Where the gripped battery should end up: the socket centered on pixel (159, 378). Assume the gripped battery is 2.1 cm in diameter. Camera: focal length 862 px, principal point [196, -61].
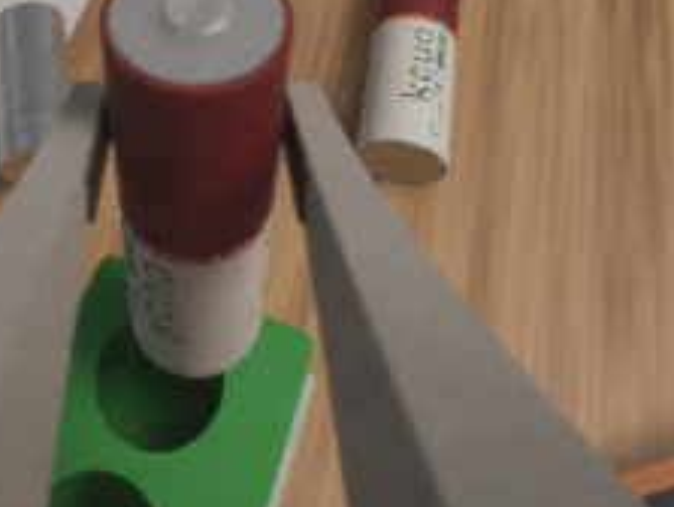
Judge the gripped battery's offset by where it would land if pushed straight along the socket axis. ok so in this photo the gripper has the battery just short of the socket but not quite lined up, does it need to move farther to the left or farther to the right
farther to the left
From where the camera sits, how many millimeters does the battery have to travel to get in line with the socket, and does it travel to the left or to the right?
7 mm, to the left
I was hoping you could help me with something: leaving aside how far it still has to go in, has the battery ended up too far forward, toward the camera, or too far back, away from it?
back
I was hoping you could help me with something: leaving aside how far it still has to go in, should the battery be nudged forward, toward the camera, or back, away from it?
forward
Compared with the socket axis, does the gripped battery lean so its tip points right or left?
left
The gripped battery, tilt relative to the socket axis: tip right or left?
left
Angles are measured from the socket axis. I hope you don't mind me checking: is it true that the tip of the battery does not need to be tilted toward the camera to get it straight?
Yes
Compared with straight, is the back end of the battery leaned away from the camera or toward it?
Away from the camera
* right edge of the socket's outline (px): [223, 369]
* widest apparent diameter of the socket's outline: 142 px
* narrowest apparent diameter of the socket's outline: 129 px
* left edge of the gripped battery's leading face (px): [131, 317]
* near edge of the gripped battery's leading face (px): [205, 377]
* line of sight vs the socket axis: 14 degrees
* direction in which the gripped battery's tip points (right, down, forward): [0.00, 0.74, 0.67]
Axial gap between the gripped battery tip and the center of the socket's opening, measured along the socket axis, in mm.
Hard to tell from nearly end-on: probably 5 to 22 mm. A side view would settle it.
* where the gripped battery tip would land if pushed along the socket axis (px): [197, 331]
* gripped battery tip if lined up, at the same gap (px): [156, 359]
